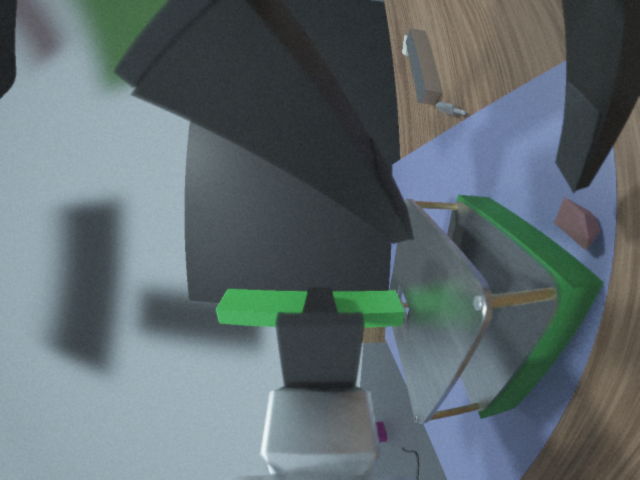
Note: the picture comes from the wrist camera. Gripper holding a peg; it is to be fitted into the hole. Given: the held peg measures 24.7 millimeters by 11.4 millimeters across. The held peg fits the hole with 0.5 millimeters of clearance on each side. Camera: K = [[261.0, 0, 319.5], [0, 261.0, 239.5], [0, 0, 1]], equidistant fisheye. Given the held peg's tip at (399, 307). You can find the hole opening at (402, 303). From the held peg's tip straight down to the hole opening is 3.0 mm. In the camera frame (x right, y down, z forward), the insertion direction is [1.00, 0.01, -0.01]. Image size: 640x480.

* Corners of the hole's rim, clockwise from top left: (399, 284), (408, 308), (404, 322), (396, 298)
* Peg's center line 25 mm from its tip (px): (362, 308)
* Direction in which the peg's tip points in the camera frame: [1.00, 0.00, -0.01]
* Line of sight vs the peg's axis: 73°
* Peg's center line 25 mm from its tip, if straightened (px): (362, 308)
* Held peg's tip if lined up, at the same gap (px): (398, 303)
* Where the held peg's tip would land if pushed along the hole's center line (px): (403, 307)
